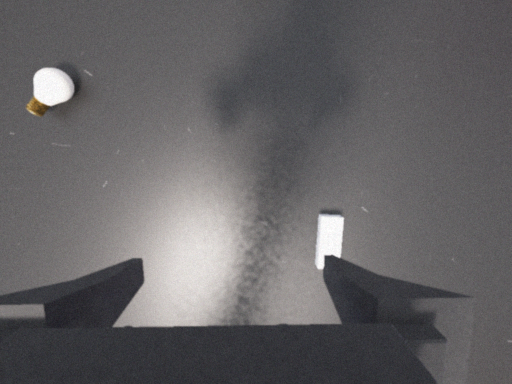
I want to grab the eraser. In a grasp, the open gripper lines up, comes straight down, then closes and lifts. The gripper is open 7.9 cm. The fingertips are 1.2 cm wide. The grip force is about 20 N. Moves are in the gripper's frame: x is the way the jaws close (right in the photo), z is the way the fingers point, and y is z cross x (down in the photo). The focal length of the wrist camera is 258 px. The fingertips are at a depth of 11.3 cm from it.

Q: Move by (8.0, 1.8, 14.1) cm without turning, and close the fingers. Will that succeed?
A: Yes

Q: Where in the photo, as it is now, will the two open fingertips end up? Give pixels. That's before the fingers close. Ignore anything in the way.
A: (289, 222) and (369, 220)
